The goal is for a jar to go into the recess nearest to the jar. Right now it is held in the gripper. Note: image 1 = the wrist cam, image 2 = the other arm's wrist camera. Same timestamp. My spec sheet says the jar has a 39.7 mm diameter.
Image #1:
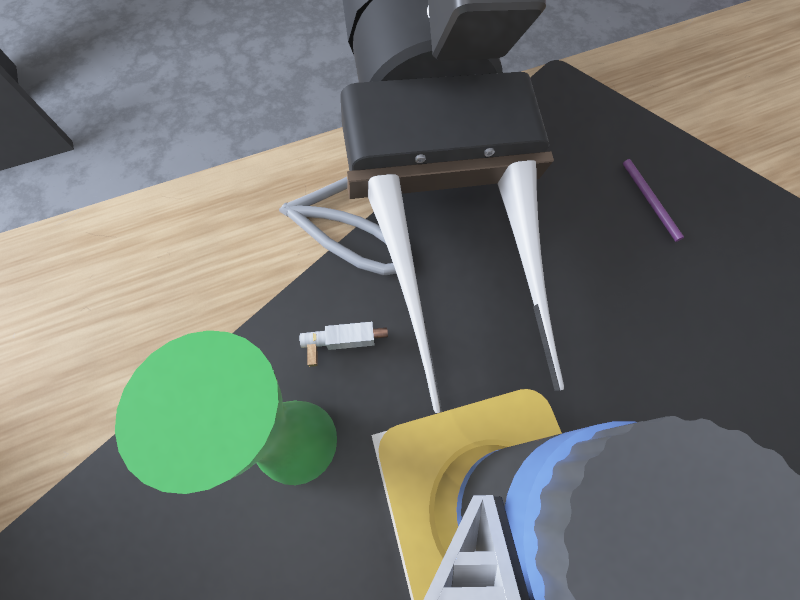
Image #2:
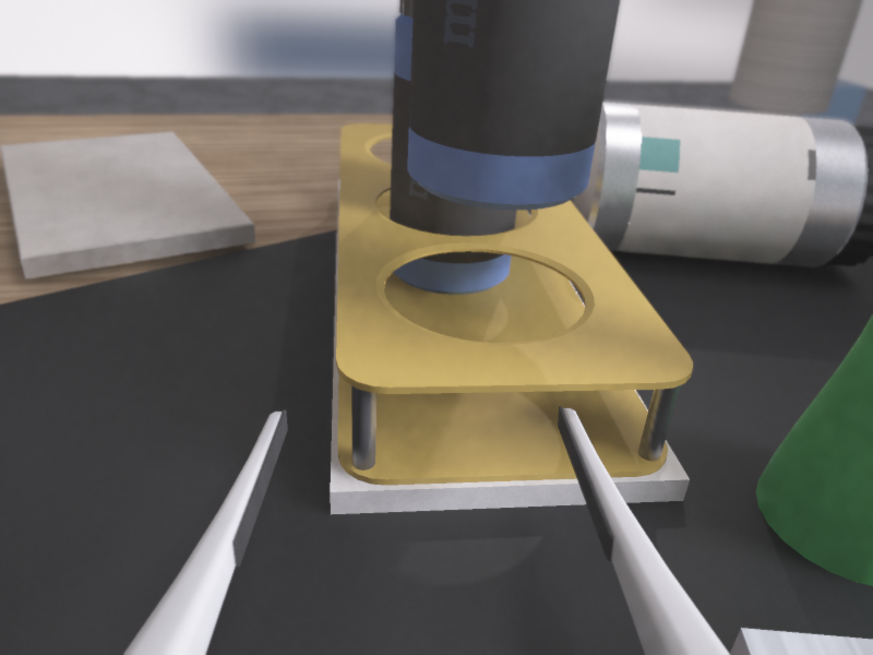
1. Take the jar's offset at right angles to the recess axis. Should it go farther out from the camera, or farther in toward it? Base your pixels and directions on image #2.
Farther out from the camera, 1.7 mm.
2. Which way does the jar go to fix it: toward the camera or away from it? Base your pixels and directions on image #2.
Away from the camera, 1.7 mm.
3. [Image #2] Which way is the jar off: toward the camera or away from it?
Toward the camera, 1.7 mm.
